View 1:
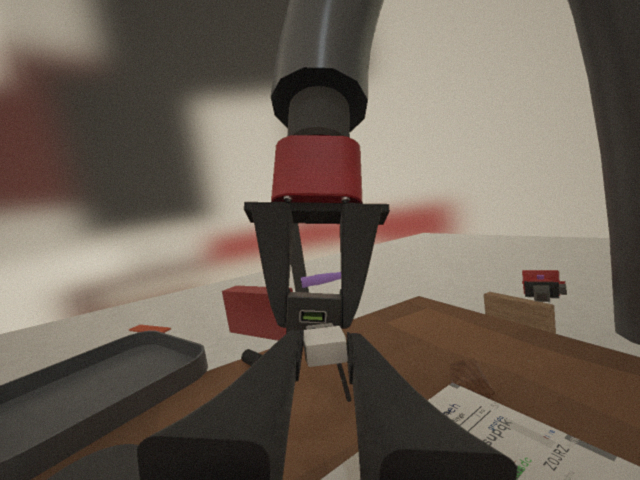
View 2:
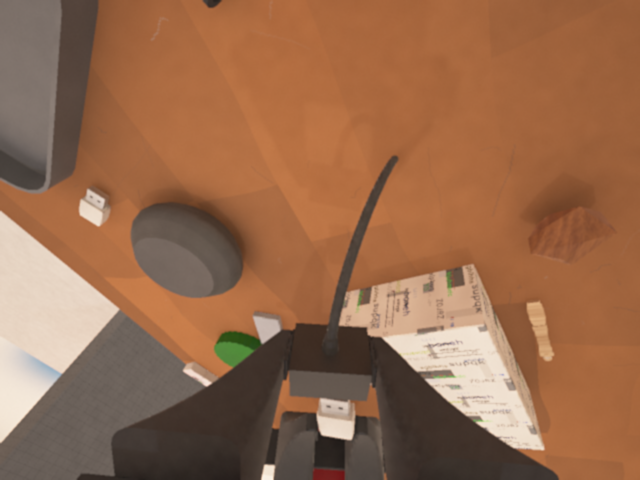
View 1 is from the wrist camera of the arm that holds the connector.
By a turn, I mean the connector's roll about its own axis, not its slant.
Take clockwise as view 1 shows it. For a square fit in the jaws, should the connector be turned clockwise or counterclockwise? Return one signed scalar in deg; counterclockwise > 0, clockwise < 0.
-8

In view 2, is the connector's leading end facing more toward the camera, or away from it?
toward

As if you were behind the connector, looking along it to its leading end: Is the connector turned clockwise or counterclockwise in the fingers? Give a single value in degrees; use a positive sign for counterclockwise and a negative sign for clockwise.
+8

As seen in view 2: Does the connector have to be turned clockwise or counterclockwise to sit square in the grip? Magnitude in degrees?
8° counterclockwise
